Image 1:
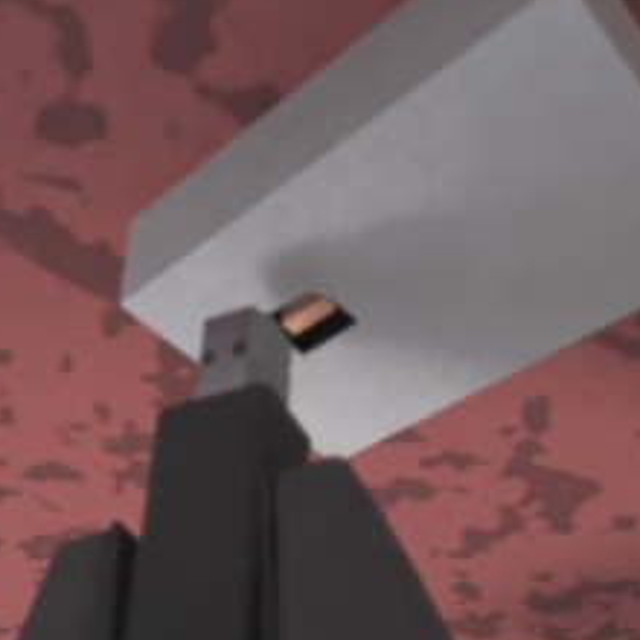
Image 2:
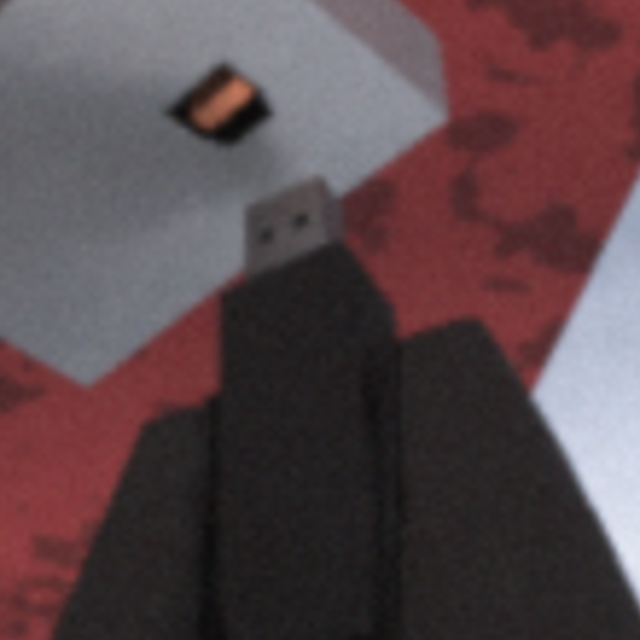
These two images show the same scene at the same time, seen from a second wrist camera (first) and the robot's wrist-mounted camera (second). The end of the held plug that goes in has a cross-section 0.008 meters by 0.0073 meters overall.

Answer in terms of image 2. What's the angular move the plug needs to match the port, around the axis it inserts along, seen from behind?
16 degrees counterclockwise

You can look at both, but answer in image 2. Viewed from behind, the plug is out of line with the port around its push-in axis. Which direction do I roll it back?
Counterclockwise

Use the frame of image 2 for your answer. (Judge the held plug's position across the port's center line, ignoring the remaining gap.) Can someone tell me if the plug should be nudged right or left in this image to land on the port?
It should be nudged left.

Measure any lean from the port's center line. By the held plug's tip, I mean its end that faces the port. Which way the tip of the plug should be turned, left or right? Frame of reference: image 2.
It should be turned to the right.

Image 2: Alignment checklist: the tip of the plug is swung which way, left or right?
left

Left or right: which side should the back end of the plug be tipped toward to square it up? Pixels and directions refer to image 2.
Left

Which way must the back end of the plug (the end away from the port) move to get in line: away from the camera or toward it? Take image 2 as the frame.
Away from the camera

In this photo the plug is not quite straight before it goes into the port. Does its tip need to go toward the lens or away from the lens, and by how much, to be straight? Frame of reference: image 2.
Toward the lens, 3°

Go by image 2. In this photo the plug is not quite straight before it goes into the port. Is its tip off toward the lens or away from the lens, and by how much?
Away from the lens, 3°

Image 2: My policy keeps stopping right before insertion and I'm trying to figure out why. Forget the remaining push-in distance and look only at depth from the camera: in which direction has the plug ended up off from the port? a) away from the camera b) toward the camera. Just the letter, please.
a

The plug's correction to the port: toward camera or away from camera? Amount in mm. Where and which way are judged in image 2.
Toward camera, 5.9 mm.
